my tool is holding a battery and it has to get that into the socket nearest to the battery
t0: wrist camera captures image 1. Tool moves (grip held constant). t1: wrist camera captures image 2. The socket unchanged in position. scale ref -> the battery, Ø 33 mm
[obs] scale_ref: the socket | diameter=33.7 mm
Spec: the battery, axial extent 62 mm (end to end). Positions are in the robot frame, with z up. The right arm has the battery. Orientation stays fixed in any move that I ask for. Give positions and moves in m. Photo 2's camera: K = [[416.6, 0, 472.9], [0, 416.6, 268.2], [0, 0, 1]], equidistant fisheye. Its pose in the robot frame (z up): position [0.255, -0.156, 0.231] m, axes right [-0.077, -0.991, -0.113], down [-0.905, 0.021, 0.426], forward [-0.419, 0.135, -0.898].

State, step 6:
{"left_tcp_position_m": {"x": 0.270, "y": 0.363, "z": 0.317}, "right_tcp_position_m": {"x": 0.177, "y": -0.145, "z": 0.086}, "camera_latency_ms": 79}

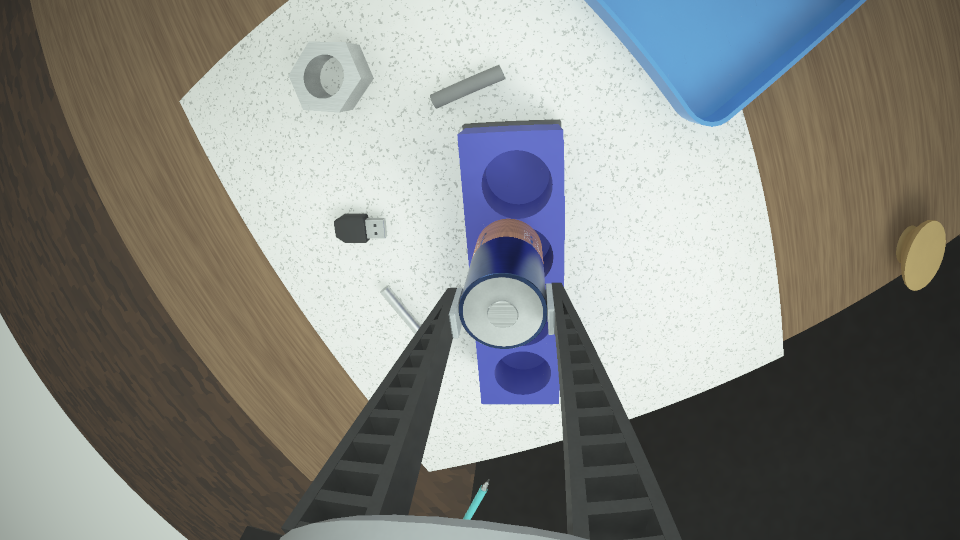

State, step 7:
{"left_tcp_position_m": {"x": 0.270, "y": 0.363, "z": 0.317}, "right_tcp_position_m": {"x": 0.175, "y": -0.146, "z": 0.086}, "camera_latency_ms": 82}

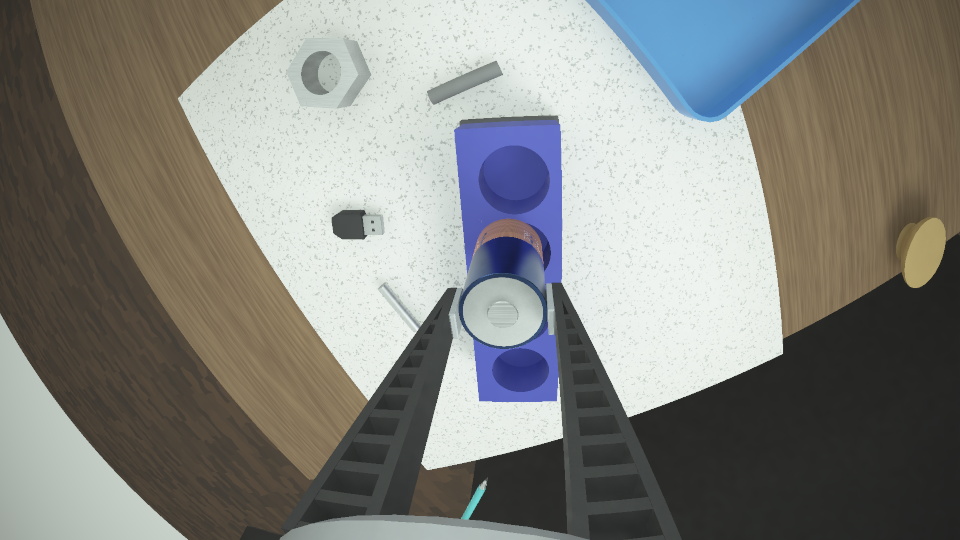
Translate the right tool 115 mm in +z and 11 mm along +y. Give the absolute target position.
{"x": 0.175, "y": -0.135, "z": 0.201}
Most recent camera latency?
82 ms
